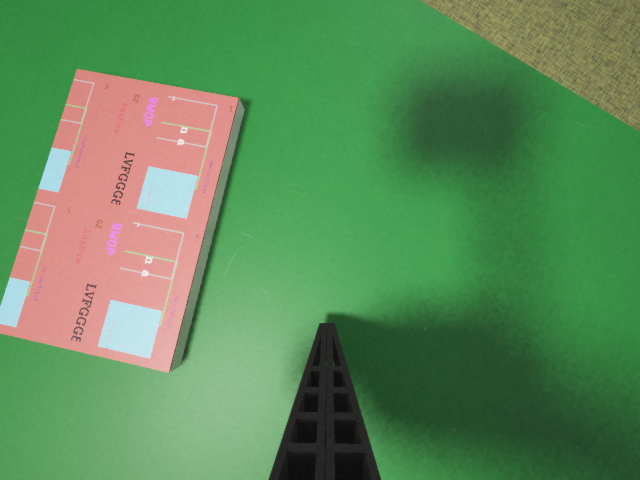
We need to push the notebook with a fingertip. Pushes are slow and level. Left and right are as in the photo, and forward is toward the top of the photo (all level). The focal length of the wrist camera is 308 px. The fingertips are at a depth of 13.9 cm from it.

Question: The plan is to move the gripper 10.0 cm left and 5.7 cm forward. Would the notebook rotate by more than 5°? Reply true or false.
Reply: false

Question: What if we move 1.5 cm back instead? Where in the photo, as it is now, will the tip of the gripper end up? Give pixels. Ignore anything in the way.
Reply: [327, 367]

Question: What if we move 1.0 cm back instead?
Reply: [327, 354]

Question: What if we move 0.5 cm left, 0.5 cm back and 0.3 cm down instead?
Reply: [315, 341]
